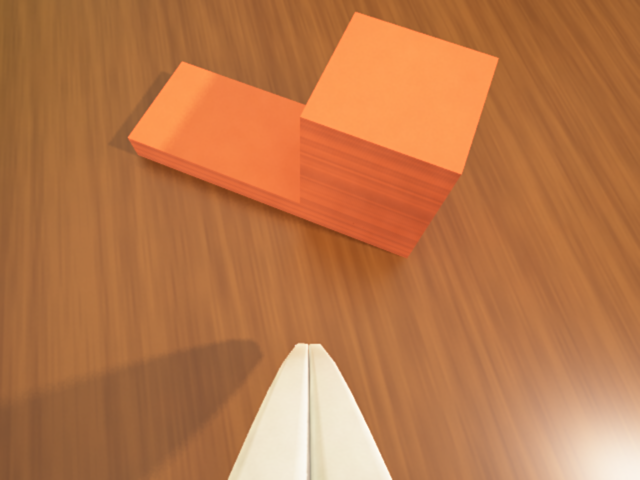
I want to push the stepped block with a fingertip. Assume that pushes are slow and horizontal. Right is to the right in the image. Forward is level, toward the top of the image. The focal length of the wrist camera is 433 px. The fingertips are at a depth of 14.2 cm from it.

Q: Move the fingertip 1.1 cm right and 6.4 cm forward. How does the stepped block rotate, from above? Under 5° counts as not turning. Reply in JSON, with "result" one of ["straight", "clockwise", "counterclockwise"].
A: {"result": "straight"}
